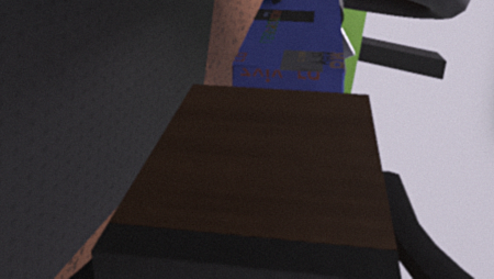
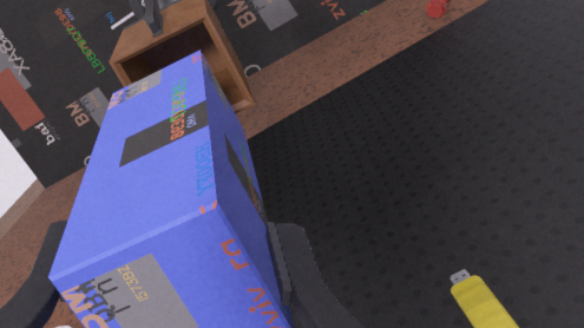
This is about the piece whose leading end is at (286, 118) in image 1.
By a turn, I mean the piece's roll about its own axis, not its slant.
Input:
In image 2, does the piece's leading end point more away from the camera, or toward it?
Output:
Away
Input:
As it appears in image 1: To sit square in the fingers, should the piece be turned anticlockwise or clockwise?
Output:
Anticlockwise
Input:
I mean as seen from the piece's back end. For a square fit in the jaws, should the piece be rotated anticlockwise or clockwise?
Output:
Clockwise
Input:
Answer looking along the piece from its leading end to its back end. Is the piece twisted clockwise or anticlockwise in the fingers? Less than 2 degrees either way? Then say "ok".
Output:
Clockwise
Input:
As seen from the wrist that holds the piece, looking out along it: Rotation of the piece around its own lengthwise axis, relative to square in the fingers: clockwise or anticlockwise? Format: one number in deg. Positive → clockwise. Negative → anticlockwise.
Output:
-29
